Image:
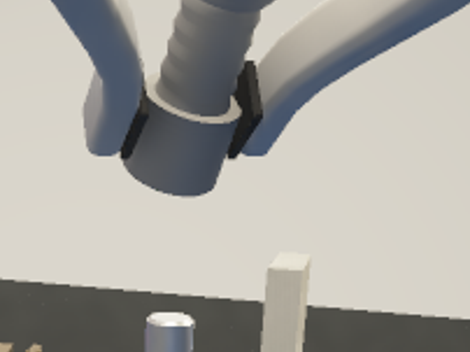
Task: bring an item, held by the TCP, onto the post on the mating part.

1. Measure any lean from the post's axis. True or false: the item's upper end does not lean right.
false
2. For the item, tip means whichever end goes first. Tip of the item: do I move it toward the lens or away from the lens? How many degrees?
Toward the lens, 23°
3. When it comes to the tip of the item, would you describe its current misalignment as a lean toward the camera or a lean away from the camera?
Away
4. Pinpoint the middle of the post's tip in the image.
[170, 316]
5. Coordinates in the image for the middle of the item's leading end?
[168, 170]
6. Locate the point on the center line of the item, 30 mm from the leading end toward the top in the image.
[213, 30]
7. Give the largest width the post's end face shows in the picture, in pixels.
40 px
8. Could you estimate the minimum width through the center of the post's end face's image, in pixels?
10 px
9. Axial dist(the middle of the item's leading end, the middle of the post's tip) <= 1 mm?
no
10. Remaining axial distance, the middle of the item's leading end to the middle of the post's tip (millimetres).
31.1 mm
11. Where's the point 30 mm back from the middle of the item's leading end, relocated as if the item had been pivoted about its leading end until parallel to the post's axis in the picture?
[175, 14]
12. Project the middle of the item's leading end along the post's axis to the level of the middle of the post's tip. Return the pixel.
[162, 317]
